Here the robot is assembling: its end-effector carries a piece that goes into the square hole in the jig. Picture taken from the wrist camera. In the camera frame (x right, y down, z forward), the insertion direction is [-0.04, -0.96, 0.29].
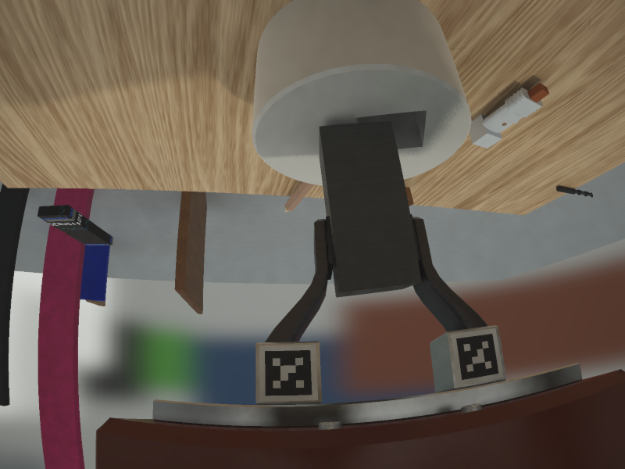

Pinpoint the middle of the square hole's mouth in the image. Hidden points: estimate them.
[391, 133]
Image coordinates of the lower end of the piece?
[352, 140]
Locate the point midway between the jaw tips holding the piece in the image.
[366, 225]
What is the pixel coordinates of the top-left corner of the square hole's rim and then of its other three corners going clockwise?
[354, 118], [426, 110], [422, 146], [361, 153]
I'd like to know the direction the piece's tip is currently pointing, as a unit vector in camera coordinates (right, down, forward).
[-0.10, -0.97, 0.24]
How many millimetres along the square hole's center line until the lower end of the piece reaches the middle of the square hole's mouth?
2 mm
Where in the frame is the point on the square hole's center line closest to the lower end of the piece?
[392, 136]
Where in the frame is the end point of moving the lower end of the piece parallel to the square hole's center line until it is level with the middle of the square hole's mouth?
[352, 136]
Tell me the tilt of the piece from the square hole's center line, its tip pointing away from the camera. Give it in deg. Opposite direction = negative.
-4
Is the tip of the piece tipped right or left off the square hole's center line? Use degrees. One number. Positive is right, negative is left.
-3
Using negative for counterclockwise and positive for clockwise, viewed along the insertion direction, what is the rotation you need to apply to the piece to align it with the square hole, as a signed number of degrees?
-11°
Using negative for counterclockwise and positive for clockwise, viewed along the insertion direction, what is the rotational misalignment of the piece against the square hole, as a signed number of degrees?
+11°
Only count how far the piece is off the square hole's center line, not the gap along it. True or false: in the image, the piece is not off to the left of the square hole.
False
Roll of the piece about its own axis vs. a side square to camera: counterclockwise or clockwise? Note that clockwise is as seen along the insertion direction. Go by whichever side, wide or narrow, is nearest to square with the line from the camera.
clockwise
